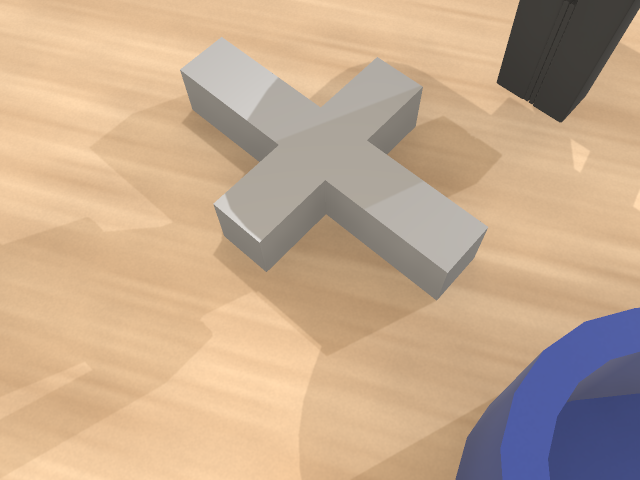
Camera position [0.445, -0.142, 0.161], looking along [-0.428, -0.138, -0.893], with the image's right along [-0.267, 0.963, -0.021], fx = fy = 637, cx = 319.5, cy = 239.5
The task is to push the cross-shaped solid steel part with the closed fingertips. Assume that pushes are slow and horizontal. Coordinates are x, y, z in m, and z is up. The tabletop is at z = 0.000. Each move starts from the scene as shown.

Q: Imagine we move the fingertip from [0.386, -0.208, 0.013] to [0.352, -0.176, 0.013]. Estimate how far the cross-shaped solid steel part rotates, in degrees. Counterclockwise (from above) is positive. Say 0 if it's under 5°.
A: 0

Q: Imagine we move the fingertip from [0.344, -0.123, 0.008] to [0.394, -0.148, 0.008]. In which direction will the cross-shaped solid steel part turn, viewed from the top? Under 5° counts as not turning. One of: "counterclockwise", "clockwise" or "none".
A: clockwise

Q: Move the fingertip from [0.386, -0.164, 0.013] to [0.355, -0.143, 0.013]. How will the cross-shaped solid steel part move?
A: It slides, and turns counterclockwise by about 25° (seen from above).

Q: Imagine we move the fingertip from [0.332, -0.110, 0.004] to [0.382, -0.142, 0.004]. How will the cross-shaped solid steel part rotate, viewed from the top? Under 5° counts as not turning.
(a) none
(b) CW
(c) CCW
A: b

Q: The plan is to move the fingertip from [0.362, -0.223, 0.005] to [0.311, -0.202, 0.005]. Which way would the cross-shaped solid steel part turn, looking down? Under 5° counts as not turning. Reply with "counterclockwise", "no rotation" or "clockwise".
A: clockwise

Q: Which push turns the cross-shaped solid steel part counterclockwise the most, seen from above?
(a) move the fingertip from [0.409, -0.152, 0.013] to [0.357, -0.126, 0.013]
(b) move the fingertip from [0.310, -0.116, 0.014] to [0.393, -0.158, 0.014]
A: (a)

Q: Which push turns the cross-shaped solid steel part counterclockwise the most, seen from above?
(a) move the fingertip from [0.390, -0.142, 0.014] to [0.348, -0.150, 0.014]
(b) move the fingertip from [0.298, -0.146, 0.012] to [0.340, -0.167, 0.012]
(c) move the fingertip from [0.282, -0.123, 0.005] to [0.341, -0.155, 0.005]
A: (a)
